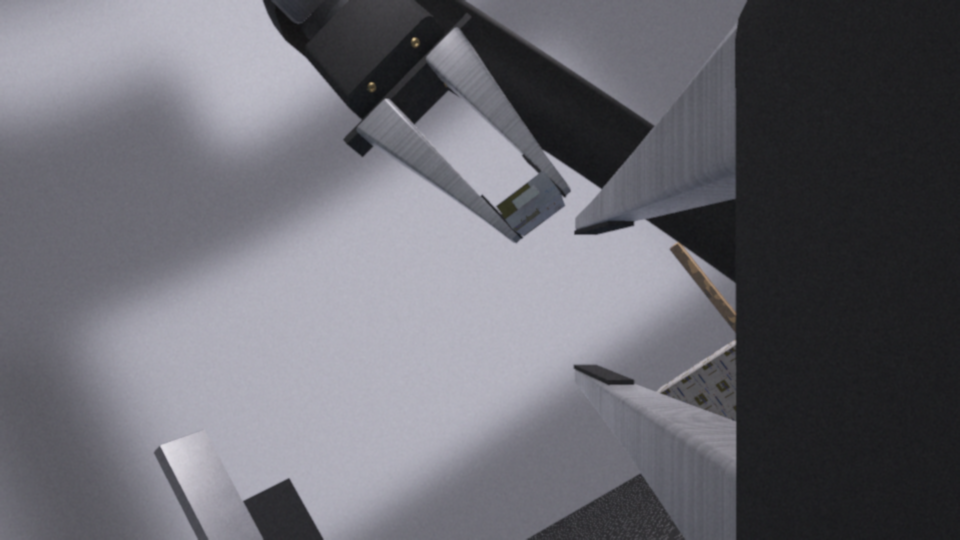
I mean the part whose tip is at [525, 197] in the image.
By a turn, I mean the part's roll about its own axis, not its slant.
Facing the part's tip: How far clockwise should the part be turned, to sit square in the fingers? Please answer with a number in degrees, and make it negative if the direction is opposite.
-7
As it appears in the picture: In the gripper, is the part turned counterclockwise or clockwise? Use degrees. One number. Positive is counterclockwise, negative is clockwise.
-7
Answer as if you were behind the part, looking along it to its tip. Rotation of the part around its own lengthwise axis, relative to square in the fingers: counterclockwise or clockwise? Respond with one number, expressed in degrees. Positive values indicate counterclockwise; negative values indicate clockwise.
7
